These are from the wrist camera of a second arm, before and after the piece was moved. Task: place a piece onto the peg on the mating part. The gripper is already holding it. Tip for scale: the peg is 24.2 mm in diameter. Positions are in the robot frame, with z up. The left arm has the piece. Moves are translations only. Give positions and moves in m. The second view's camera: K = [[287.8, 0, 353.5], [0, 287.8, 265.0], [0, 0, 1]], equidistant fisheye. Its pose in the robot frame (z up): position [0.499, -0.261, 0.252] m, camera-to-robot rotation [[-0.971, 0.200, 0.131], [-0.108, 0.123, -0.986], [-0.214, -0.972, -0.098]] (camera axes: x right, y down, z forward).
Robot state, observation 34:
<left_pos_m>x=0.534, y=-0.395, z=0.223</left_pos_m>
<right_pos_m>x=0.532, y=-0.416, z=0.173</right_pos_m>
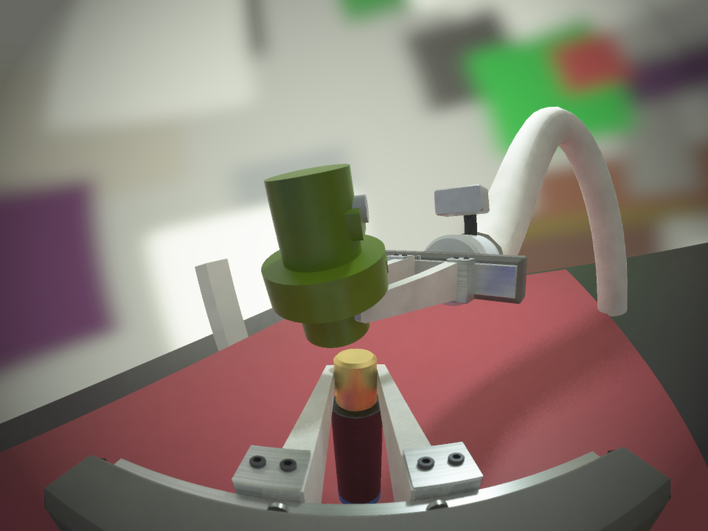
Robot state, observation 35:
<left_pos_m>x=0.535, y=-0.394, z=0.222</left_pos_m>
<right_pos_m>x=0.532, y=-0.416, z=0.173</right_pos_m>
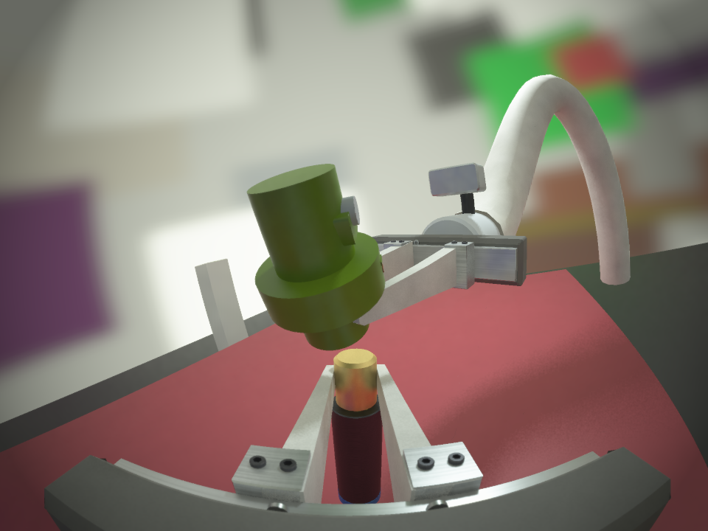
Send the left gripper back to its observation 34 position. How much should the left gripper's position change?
x=-0.001, y=-0.001, z=0.001

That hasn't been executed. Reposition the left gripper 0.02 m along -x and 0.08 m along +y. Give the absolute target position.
x=0.515, y=-0.314, z=0.222
